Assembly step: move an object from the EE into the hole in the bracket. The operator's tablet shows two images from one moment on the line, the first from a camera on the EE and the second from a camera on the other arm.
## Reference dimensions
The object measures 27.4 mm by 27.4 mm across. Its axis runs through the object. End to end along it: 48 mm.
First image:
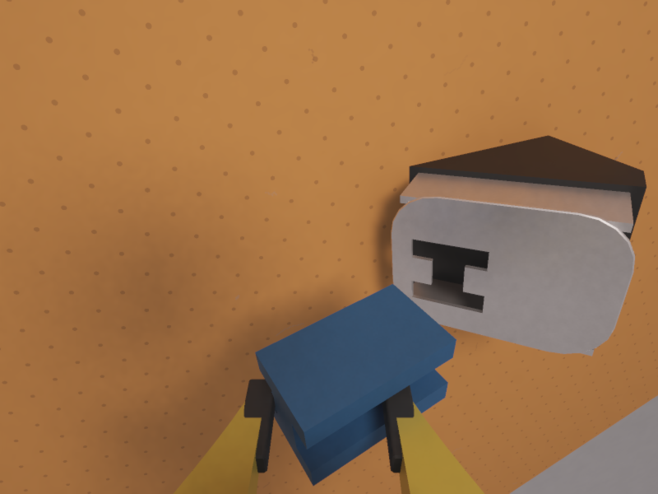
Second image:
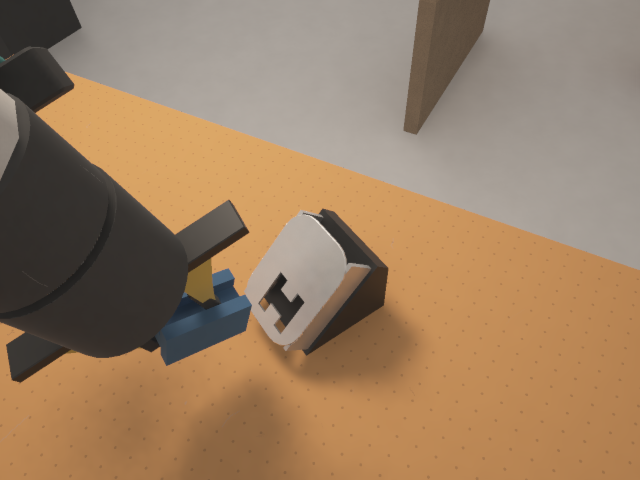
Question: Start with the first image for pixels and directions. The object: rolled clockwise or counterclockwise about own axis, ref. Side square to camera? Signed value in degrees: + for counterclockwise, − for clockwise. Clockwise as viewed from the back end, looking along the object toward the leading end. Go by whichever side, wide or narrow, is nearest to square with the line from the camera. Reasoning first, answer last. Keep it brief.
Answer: Across its leading end, its midline runs from (391, 313) to (450, 370)
Square to the camera, that would run from (395, 302) to (443, 380)
So it's rolled about 31° counterclockwise
=> 31
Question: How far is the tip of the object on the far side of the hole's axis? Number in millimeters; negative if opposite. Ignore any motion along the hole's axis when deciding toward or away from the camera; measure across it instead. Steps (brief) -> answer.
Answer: The first image: leading end at (418, 340), hole at (447, 276)
The second image: leading end at (237, 299), hole at (280, 302)
Let g be the gap along the axis, d the offset away from the first image's camera, and s the offset to the right in the first image
s ≈ 0.5 mm
In the first image it looks 21.8 mm out along the axis: 0.62 g + 0.78 d = 21.8
In the second image it looks 24.6 mm out along the axis: 0.67 g - 0.37 d - 0.65 s = 24.6
Solving: g = 36.6 mm, d = -1.1 mm
=> -1.1
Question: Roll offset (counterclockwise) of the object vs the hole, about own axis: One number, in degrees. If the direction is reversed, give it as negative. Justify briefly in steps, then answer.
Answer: Across its leading end, its midline runs from (391, 313) to (450, 370)
Matched to the hole, that would run from (391, 316) to (450, 367)
So it's rolled about 6° clockwise
=> -6
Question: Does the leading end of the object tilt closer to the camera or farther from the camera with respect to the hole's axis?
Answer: closer
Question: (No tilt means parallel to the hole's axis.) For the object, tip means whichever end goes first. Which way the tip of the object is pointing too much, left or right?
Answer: It points too much to the right.
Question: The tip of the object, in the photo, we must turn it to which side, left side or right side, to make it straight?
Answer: left
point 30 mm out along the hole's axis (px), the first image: (422, 328)
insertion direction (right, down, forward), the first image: [0.47, -0.51, 0.72]
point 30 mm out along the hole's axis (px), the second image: (245, 302)
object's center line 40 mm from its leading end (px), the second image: (169, 327)
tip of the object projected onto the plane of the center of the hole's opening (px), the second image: (280, 300)
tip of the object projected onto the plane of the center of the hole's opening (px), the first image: (449, 274)
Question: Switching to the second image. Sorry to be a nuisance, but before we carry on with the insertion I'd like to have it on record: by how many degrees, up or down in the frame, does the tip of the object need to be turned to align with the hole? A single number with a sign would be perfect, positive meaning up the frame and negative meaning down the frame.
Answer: -22°
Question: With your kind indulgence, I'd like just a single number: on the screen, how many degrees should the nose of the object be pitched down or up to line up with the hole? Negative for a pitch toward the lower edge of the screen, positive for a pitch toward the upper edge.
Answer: -22°
